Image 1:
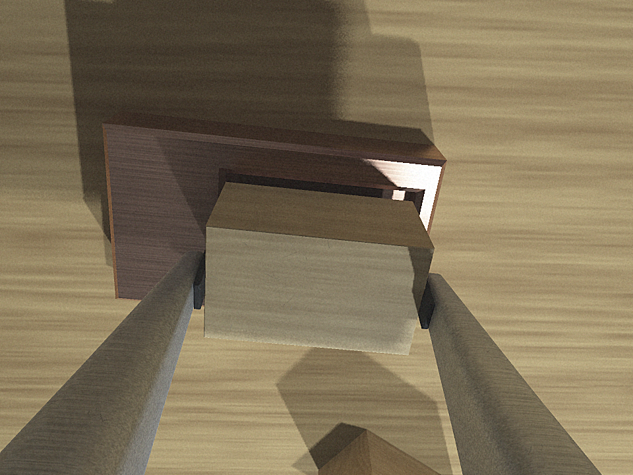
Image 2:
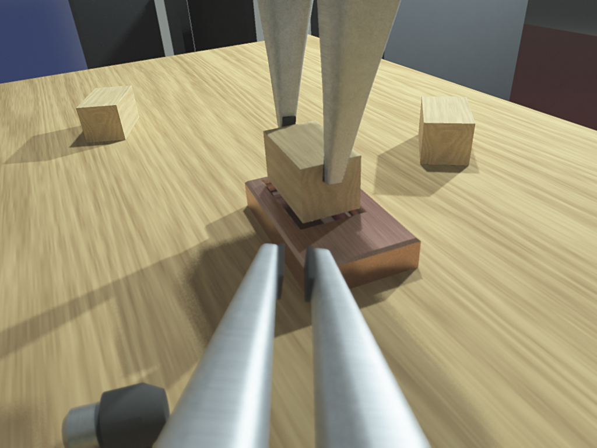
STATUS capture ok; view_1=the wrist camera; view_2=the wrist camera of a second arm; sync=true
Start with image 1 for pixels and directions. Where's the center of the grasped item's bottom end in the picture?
x=314, y=241
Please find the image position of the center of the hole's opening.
x=316, y=237
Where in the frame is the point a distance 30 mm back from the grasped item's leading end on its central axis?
x=314, y=289
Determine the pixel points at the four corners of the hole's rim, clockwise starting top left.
x=225, y=174, x=418, y=194, x=396, y=293, x=221, y=277
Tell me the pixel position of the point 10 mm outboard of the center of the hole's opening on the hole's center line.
x=316, y=251
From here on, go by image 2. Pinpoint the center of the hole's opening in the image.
x=310, y=195
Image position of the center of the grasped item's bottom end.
x=311, y=192
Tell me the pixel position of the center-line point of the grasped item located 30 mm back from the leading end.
x=309, y=146
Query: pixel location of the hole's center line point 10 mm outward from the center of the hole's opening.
x=309, y=180
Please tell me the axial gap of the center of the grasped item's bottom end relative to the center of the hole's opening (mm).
2.0 mm
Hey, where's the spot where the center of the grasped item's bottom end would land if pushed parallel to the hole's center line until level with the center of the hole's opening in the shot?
x=311, y=195
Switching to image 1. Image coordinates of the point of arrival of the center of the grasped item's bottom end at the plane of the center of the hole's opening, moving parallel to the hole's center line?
x=313, y=238
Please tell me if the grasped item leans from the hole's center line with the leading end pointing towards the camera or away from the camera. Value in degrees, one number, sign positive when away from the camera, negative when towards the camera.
0.2
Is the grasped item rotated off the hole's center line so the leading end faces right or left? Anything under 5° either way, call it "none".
none
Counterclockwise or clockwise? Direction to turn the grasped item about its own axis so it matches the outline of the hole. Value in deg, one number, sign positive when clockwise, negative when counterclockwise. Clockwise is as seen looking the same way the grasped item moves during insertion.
0.0
